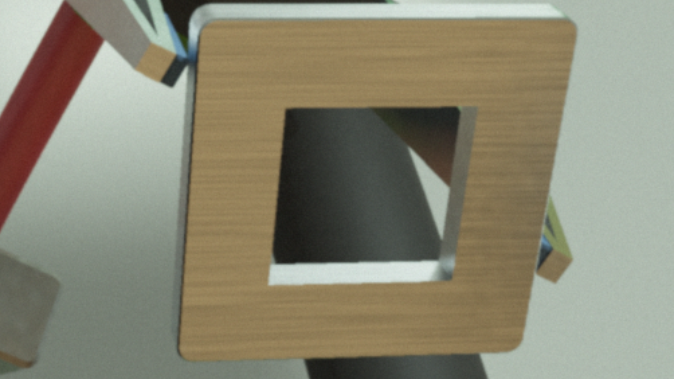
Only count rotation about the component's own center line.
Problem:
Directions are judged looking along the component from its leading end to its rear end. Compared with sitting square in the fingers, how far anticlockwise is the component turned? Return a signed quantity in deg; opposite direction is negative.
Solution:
27.8
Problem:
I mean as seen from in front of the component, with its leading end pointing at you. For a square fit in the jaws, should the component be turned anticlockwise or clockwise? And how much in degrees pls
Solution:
clockwise, 27.8°
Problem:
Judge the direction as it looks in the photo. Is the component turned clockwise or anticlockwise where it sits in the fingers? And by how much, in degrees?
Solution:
anticlockwise, 27.8°
